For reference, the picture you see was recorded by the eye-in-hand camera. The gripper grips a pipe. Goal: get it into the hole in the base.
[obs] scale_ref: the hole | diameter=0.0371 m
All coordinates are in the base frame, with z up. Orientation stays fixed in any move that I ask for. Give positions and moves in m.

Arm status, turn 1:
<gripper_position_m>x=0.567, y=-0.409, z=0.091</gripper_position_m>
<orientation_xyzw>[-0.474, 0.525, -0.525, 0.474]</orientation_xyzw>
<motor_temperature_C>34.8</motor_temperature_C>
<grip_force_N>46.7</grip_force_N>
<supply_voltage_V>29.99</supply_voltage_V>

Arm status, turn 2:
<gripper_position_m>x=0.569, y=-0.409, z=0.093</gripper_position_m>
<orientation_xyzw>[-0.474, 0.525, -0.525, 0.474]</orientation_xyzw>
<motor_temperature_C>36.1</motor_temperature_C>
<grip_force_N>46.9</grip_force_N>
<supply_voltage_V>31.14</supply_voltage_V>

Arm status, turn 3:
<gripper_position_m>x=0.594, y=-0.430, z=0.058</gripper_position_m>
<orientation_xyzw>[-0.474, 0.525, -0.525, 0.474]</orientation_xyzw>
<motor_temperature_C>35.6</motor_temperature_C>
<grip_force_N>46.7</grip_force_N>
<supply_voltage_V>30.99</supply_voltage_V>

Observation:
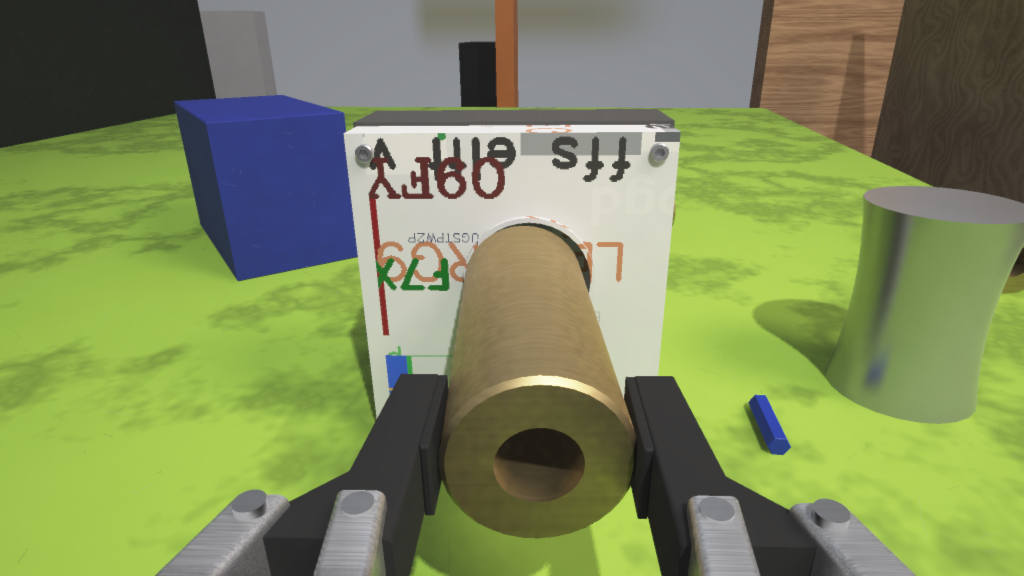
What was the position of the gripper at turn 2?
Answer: x=0.569, y=-0.409, z=0.093

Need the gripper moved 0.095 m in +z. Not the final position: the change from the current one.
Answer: x=0.000, y=0.000, z=0.095
